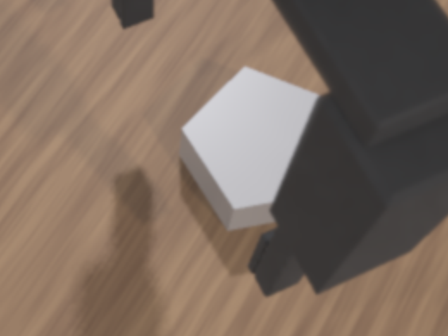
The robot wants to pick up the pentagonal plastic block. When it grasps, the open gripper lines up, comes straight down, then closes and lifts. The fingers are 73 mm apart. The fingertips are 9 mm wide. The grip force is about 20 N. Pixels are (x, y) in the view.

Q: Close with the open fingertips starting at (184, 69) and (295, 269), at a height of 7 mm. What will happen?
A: It's held firmly, and lifts cleanly.
